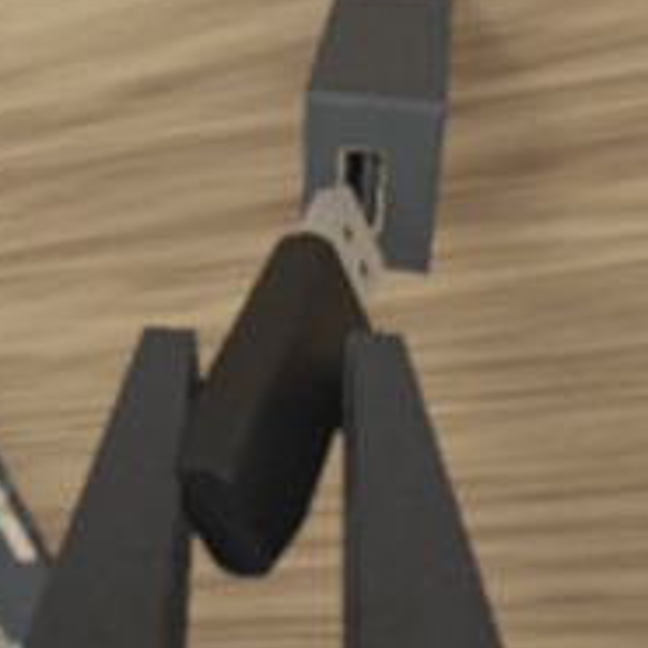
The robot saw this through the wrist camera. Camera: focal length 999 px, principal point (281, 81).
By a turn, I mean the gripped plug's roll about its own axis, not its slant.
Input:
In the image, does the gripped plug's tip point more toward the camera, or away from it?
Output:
away

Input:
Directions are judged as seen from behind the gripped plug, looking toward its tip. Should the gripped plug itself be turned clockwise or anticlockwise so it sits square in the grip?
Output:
clockwise

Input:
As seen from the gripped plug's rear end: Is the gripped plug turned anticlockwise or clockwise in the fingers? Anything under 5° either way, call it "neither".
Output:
anticlockwise

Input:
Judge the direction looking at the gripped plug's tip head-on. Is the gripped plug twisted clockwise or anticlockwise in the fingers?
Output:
clockwise
